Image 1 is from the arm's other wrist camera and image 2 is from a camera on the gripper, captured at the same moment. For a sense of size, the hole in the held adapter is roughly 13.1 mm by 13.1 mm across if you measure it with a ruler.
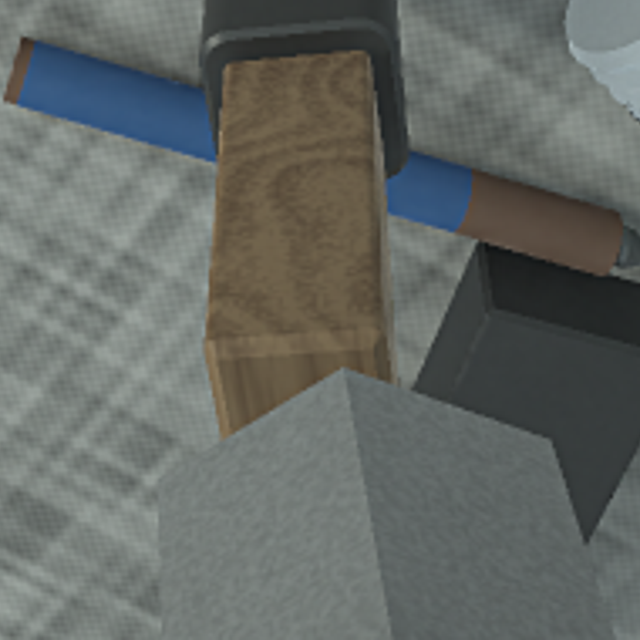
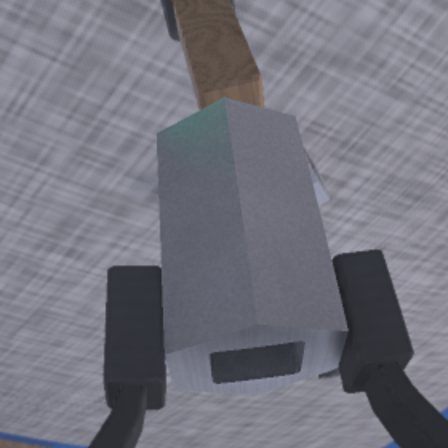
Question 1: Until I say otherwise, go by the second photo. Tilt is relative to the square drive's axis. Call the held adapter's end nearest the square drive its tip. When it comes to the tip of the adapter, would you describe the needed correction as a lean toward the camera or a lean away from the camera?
Away
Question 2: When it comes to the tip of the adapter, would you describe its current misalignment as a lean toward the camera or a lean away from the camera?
Toward
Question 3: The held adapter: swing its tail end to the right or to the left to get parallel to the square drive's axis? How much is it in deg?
Right, 6.4 deg
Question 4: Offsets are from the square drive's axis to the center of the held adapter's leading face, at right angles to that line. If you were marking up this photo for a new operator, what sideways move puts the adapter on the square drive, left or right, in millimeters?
Right, 3.5 mm
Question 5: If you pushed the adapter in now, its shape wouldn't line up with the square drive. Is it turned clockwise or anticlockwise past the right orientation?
It's turned clockwise past it.
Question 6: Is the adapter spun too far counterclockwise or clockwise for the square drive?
Clockwise
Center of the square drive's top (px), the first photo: [304, 413]
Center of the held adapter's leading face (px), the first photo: [361, 545]
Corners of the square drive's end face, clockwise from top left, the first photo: [216, 359], [373, 348], [390, 466], [239, 475]
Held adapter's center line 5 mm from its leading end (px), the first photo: [371, 605]
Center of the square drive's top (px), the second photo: [233, 107]
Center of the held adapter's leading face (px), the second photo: [227, 150]
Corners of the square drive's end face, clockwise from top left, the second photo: [203, 93], [258, 80], [262, 120], [210, 132]
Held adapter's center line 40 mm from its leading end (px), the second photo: [255, 349]
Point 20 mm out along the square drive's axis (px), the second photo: [258, 180]
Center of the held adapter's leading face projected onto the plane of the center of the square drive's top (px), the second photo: [215, 110]
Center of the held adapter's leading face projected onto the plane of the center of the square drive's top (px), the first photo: [356, 414]
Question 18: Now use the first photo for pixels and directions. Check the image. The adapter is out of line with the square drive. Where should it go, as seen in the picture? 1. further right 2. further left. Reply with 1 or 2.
2
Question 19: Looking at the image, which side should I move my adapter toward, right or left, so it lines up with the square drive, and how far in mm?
Left, 3.6 mm
